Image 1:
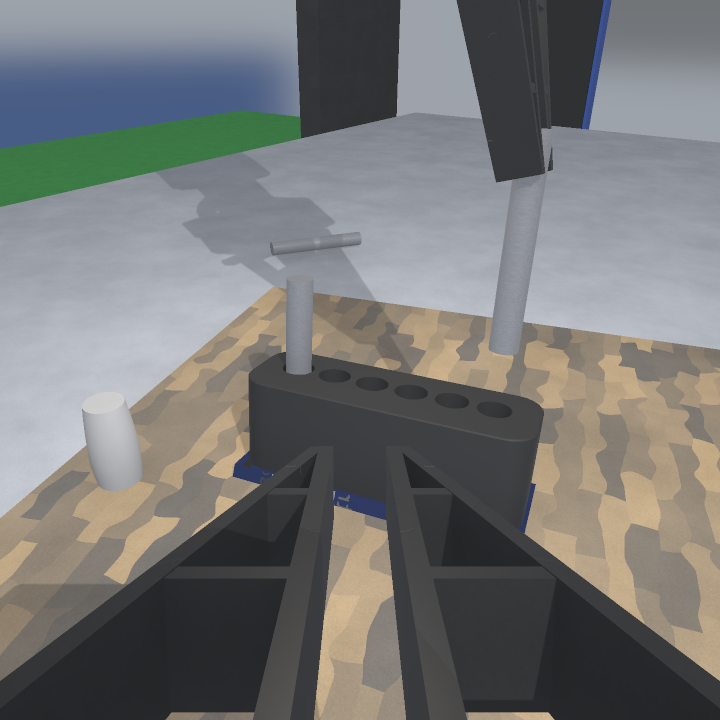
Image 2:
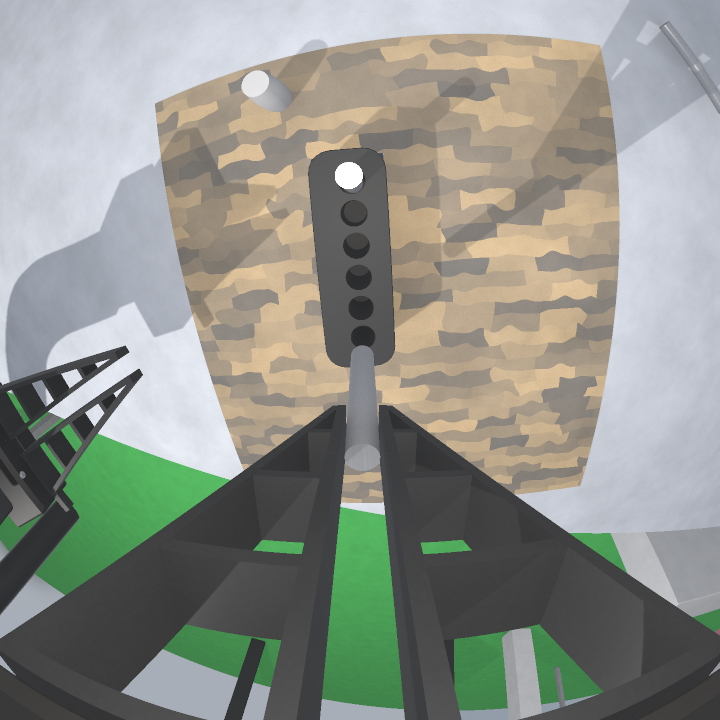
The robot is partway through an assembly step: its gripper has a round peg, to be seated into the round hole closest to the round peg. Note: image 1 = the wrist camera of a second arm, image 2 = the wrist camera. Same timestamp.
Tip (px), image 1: (503, 349)
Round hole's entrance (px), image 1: (494, 409)
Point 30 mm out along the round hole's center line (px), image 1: (504, 342)
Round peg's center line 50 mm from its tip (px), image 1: (522, 222)
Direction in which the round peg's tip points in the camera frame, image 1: [-0.05, 0.92, 0.39]
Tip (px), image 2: (362, 355)
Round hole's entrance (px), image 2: (363, 337)
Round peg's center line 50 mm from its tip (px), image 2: (362, 406)
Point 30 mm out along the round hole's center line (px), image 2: (363, 358)
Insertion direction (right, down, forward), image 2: [0.00, -0.40, 0.91]
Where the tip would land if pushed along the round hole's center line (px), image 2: (362, 337)
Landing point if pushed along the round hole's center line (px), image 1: (494, 410)
